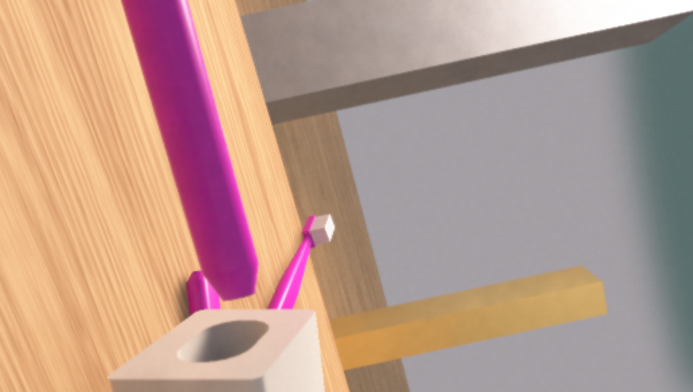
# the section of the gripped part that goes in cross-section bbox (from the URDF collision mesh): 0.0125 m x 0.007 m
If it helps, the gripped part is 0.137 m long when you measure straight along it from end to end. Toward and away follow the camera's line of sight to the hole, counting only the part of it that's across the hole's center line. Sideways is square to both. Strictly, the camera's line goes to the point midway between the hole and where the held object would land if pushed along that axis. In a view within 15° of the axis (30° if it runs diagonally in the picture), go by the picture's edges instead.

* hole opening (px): (225, 339)
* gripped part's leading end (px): (238, 295)
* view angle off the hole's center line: 69°
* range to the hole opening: 8.9 cm
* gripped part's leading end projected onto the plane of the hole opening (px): (246, 342)
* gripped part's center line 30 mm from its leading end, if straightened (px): (198, 56)

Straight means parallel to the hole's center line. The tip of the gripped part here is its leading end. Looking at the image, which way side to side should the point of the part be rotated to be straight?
Left

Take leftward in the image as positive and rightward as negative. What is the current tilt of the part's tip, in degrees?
-6°

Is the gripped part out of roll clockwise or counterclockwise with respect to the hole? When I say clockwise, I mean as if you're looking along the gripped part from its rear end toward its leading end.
counterclockwise

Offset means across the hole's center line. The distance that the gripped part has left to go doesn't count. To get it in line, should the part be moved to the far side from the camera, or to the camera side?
To the far side from the camera, 2.7 mm.

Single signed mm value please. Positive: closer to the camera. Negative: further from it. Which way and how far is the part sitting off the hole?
2.7

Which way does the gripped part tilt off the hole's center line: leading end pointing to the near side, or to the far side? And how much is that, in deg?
near side, 10°

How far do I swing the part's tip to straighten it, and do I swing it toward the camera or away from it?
10°, away from the camera
